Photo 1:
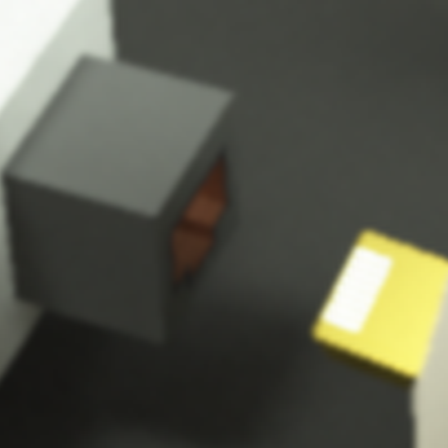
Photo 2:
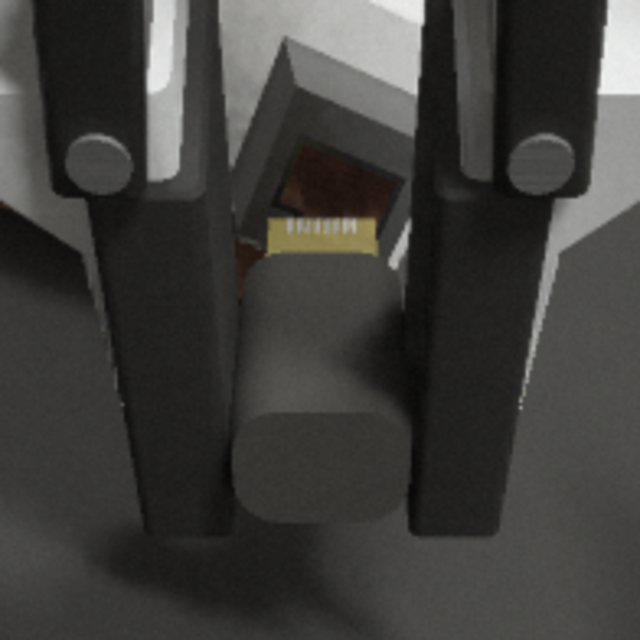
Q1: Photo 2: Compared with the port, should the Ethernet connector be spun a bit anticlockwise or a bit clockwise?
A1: clockwise

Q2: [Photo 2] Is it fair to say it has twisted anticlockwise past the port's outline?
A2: Yes

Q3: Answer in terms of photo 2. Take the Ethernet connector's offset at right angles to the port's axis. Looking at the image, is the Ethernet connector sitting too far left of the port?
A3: Yes

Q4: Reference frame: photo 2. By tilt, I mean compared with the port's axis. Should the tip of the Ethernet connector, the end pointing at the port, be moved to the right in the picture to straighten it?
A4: No

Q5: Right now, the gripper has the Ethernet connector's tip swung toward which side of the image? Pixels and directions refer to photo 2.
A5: Right

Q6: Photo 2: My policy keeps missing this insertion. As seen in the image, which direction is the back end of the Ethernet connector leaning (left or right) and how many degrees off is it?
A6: Left, 5 degrees

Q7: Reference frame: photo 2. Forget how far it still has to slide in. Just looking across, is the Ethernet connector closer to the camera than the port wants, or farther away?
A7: closer

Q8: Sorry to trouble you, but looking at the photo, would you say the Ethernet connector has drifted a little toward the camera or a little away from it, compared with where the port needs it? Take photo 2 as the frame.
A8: toward

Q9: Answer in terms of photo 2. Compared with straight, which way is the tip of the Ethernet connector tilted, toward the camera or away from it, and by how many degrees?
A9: Away from the camera, 4°

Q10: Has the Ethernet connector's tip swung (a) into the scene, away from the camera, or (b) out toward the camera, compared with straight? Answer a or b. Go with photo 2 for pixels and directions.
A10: a
